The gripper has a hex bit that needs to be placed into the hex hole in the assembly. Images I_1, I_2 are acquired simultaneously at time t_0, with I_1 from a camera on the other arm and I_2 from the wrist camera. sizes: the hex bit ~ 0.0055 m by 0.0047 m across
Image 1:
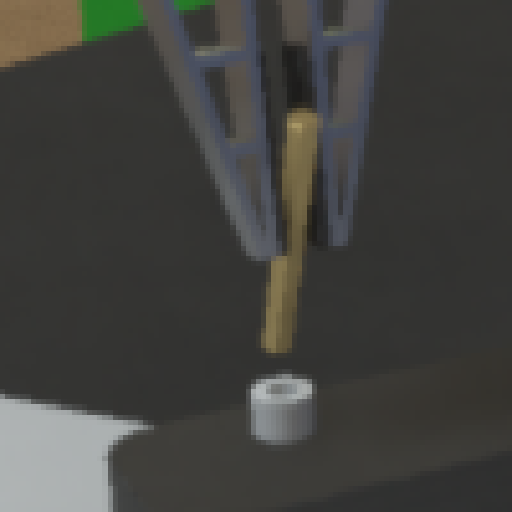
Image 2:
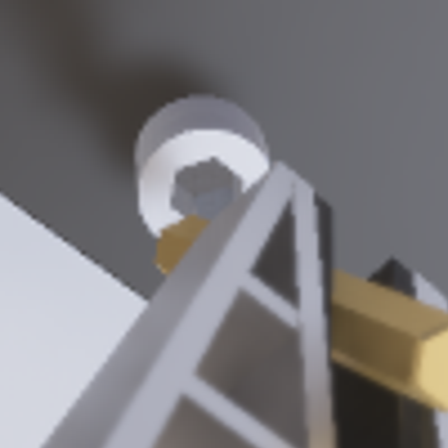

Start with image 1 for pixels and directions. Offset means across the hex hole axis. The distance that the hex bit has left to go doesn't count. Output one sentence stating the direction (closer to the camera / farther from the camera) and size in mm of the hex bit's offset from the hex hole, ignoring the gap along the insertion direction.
The hex bit is 3 mm farther from the camera.
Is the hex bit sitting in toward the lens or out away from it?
out
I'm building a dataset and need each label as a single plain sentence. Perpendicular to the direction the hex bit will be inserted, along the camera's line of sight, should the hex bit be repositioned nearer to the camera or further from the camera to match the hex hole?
It should be repositioned nearer to the camera.
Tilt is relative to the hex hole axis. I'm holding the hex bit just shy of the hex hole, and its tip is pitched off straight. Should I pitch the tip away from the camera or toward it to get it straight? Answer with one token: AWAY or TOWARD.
TOWARD
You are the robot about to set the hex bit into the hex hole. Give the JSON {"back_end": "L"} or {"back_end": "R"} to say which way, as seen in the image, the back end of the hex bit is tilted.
{"back_end": "R"}
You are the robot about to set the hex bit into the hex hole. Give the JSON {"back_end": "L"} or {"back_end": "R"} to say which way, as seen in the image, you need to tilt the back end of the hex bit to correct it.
{"back_end": "L"}
